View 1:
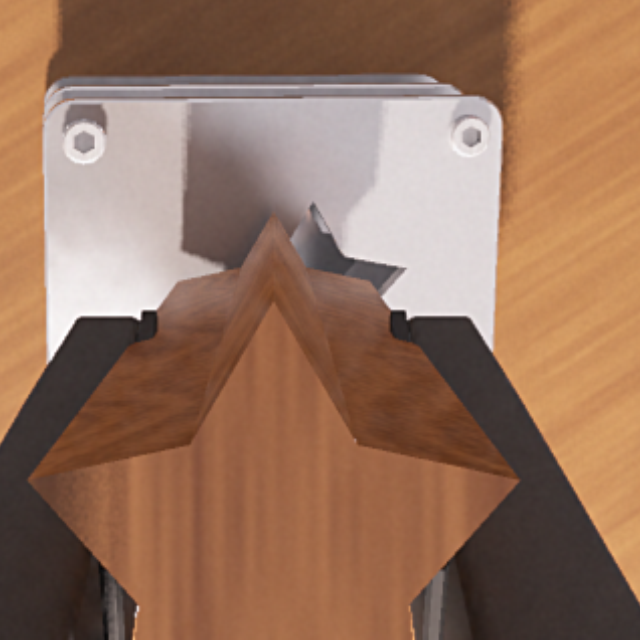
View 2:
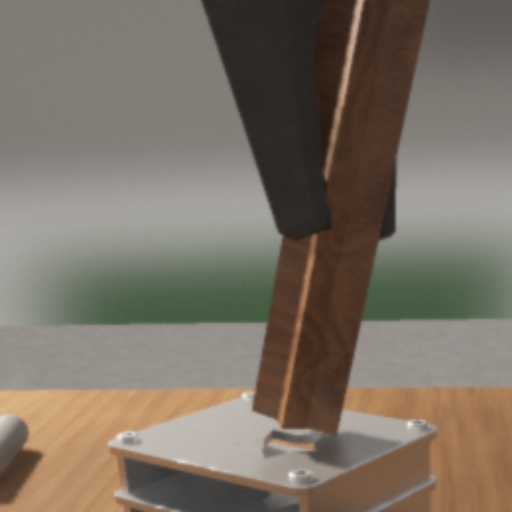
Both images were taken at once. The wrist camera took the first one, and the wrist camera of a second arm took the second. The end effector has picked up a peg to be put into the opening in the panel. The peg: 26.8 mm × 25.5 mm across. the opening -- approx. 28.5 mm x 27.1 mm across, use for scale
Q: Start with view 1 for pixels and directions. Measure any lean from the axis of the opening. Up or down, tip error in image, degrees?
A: Down 10°
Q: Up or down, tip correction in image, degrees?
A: Up 10°
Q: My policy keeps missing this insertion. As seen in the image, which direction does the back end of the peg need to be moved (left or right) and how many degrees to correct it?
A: Right, 10 degrees
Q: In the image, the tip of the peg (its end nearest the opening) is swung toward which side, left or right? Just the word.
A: right
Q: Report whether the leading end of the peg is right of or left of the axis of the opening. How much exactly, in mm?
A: left, 6.4 mm
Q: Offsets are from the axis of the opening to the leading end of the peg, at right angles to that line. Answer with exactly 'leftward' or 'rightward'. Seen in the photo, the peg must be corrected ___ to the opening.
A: rightward
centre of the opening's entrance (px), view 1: (311, 302)
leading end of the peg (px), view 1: (273, 312)
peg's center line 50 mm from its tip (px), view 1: (273, 372)
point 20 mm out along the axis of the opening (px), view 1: (341, 345)
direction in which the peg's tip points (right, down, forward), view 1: [0.00, 0.00, 1.00]
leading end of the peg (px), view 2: (299, 420)
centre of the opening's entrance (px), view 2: (285, 443)
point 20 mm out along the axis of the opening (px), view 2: (281, 374)
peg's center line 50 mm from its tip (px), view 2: (334, 243)
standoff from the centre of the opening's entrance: 5.0 mm
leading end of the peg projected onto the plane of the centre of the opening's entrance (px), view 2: (299, 437)
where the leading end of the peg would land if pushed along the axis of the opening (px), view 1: (267, 302)
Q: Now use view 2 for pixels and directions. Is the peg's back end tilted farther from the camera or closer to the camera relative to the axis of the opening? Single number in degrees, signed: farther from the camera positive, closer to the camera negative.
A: +1
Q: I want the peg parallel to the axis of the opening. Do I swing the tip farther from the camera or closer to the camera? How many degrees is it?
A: farther, 1°
